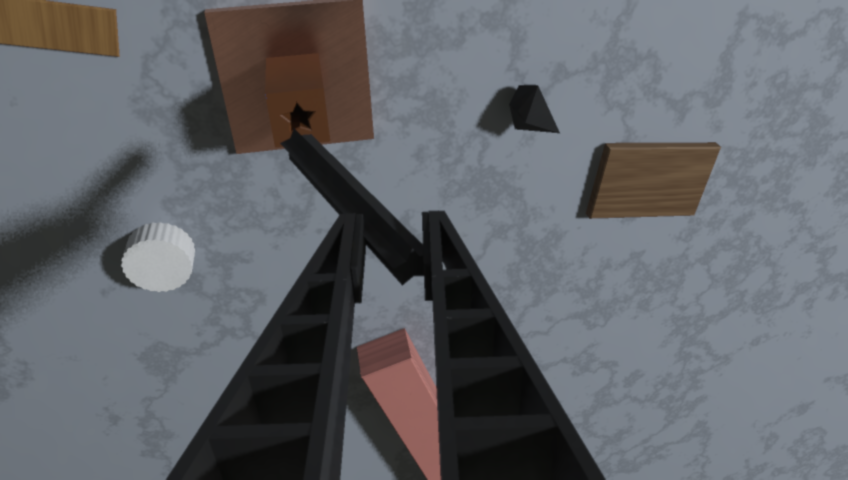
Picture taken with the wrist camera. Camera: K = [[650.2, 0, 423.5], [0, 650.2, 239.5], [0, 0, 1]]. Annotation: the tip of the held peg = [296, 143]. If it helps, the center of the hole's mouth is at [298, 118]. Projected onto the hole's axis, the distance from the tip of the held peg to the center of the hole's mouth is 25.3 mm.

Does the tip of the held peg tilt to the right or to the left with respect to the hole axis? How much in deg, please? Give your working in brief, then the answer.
Tip at [296, 143]
50 mm back along its center line: [377, 228]
If it were straight, that would be at [302, 244]
The difference has a component of 76.1 px to the right
At about 4.3 px/mm, that's 76.1 / 4.3 = 17.7 mm
Its back end leans asin(17.7 / 50) = 21° that way, so its tip points to the left
So: Left, 21 deg

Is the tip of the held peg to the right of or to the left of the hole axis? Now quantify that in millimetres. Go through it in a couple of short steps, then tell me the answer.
Tip at [296, 143], hole at [298, 118]
Gap along the axis ≈ 25.3 mm
Pushed straight in, it lands at [294, 107]
Its miss has a component of 3.6 px to the left
Scale that way ≈ 3.14 px/mm
Offset = 3.6 / 3.14 = 1.1 mm
So: Left, 1.1 mm

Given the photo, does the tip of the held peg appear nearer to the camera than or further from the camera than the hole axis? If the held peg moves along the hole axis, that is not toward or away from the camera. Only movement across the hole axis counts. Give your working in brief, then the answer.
Tip at [296, 143], hole at [298, 118]
Gap along the axis ≈ 25.3 mm
Pushed straight in, it lands at [294, 107]
Its miss has a component of 11.7 px nearer to the camera
Scale that way ≈ 2.86 px/mm
Offset = 11.7 / 2.86 = 4.1 mm
So: Nearer

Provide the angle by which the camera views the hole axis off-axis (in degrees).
25 deg

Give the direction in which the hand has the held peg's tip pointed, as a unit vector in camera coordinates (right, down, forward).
[-0.52, -0.51, 0.69]

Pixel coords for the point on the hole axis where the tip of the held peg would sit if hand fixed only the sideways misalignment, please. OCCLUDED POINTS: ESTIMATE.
[301, 155]
